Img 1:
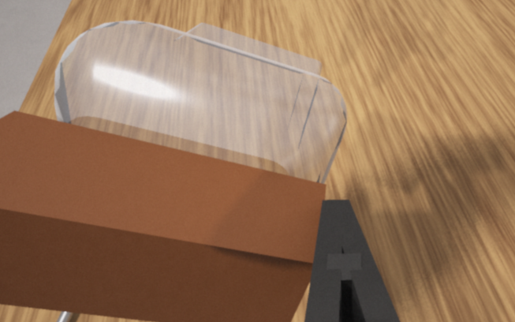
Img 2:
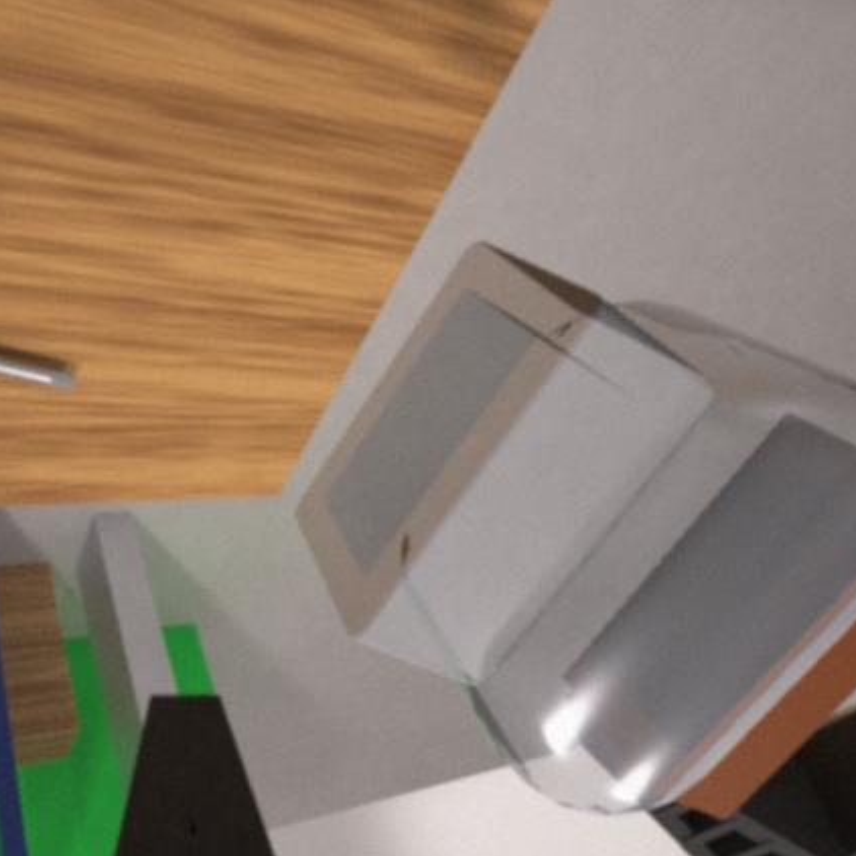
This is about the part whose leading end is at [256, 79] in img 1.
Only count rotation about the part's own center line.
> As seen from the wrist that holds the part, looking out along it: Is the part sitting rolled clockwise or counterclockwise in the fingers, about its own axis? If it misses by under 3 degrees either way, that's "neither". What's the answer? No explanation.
clockwise
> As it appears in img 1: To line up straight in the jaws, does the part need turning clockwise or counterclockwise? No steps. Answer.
counterclockwise
